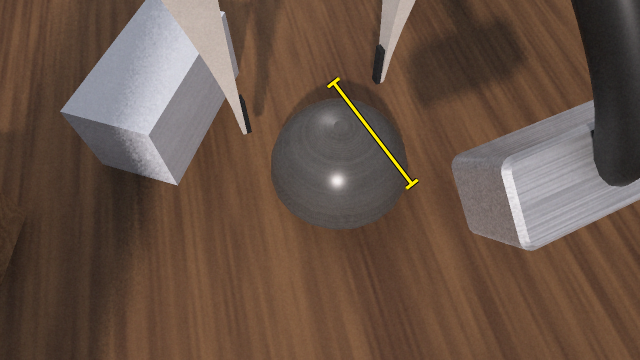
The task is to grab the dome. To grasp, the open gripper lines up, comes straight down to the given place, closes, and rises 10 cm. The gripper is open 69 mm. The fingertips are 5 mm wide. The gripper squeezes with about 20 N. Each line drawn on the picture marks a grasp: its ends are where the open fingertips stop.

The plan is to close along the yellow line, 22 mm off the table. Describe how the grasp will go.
It slips out of the fingers as they lift.
